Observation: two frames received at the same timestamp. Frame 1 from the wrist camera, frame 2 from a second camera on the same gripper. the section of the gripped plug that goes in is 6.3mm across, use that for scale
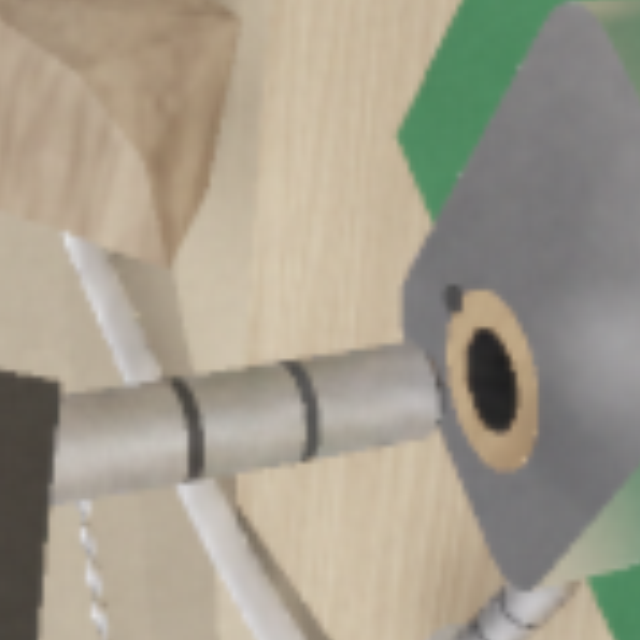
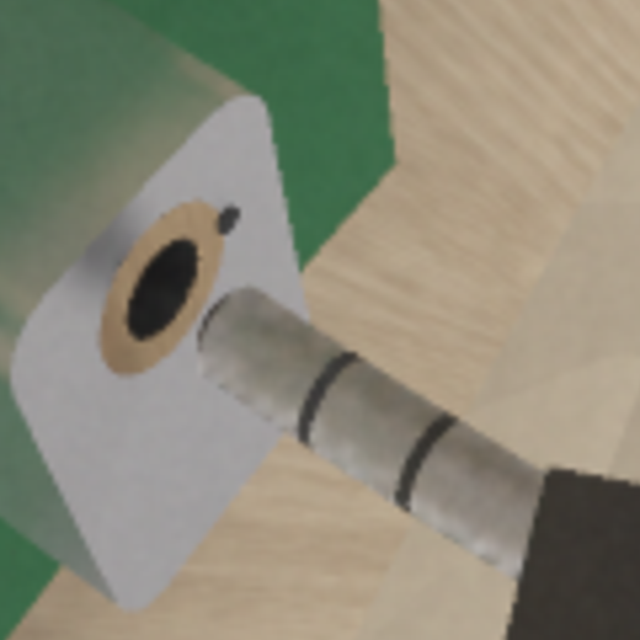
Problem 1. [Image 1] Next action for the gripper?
It's lined up and straight, so push it straight in.
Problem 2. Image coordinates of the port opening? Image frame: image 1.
(491, 380)
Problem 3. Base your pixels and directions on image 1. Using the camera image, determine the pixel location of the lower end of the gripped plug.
(427, 388)
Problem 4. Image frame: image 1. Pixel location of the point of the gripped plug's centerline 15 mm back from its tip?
(208, 425)
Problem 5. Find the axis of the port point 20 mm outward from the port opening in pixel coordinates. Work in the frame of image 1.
(202, 433)
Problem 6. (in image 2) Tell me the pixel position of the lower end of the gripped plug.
(218, 324)
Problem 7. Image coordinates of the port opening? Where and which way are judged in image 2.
(162, 289)
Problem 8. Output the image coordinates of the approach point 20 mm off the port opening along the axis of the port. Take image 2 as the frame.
(407, 451)
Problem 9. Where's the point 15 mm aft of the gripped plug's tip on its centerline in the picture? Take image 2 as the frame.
(406, 448)
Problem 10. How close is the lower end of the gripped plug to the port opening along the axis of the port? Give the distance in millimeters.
4.6 mm
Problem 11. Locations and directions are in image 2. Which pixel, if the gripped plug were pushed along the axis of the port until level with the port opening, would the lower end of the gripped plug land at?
(165, 288)
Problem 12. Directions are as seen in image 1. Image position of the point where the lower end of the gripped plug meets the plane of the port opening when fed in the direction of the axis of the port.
(491, 376)
